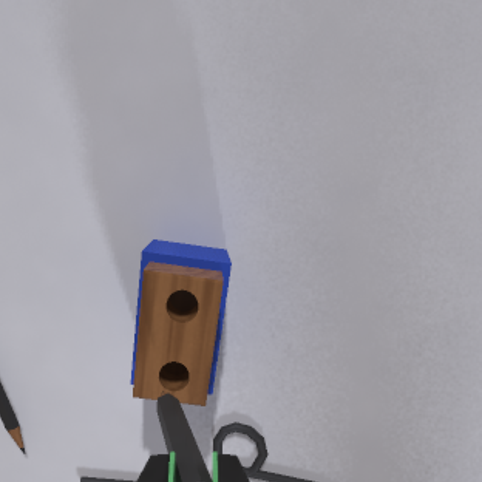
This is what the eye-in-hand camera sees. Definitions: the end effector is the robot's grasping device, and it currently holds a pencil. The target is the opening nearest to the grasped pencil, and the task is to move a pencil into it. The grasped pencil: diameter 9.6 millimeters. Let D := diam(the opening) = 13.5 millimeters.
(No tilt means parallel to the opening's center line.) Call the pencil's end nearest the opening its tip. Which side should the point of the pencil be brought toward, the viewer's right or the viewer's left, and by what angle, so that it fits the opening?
The viewer's right, 8°

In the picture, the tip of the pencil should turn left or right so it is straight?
right

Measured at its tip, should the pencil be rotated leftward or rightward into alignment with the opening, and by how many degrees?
Rightward, 8°

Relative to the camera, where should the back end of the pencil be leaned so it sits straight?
Away from the camera

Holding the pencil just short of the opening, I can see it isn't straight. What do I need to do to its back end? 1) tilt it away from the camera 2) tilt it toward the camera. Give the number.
1

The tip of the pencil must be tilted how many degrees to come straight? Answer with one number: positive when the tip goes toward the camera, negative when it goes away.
+6°

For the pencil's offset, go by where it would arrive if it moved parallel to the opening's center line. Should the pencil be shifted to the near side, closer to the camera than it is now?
Yes

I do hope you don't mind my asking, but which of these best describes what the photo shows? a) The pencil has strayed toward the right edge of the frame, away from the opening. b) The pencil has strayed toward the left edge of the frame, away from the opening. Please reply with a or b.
b

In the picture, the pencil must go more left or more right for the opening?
More right

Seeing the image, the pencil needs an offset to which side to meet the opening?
The right
